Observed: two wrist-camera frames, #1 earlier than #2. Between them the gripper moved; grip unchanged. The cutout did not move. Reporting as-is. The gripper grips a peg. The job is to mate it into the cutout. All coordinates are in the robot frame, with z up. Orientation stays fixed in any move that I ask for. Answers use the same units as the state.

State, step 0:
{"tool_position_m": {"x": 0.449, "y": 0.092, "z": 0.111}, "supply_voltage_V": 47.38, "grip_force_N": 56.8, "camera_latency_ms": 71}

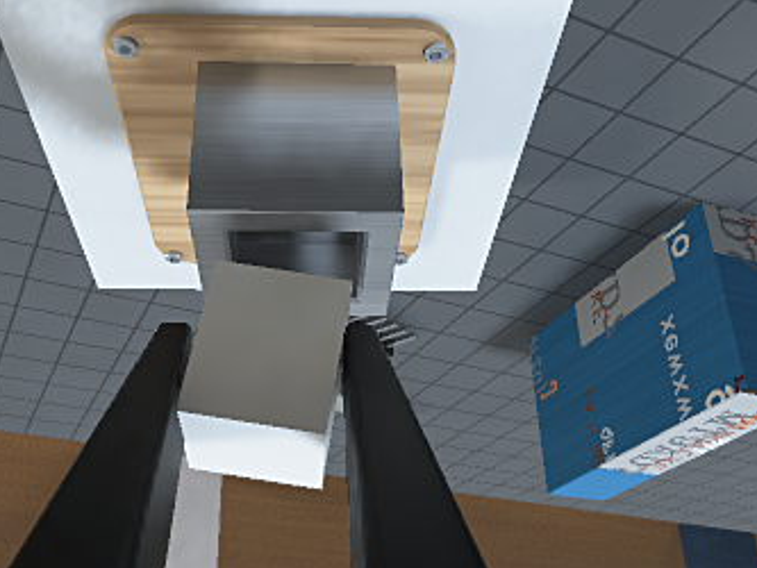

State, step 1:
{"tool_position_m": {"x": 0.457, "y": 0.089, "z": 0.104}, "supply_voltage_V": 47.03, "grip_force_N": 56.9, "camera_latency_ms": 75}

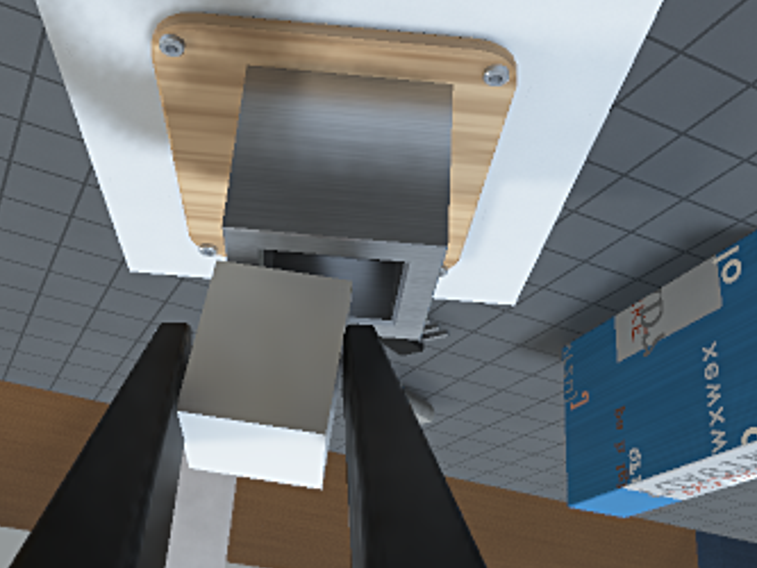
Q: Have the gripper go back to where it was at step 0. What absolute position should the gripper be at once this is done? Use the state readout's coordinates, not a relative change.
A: {"x": 0.449, "y": 0.092, "z": 0.111}
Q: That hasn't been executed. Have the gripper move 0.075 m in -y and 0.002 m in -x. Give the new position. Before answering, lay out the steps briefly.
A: Now at {"x": 0.457, "y": 0.089, "z": 0.104}
Move by {"x": -0.002, "y": -0.075, "z": 0.000}
x: 0.457 - 0.002 = 0.455
y: 0.089 - 0.075 = 0.014
z: 0.104 + 0.000 = 0.104
So: {"x": 0.455, "y": 0.014, "z": 0.104}
